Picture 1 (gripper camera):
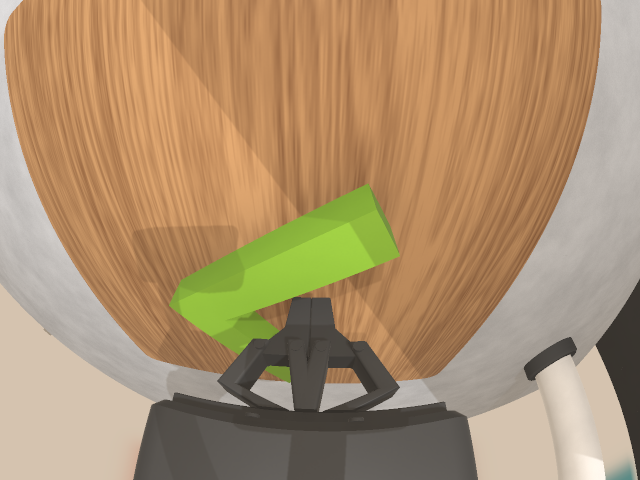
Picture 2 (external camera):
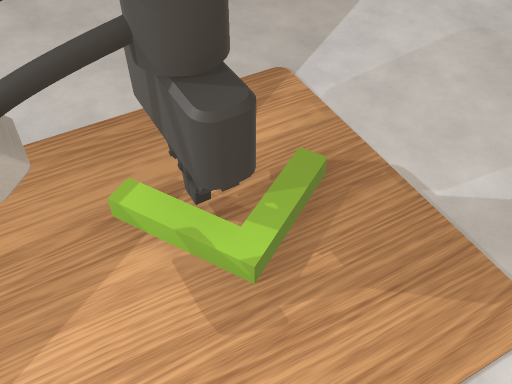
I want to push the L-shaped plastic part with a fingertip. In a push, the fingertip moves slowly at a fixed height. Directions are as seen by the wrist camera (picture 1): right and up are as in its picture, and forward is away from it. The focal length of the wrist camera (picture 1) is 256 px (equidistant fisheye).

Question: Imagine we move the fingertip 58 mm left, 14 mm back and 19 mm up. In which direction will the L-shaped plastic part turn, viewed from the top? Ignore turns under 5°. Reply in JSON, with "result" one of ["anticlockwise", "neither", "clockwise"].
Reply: {"result": "anticlockwise"}

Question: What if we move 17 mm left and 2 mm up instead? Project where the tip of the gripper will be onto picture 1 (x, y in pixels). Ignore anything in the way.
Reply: (278, 301)

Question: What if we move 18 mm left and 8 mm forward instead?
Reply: (277, 300)

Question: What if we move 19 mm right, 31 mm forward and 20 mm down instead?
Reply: (343, 323)

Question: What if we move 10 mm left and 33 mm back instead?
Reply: (281, 326)
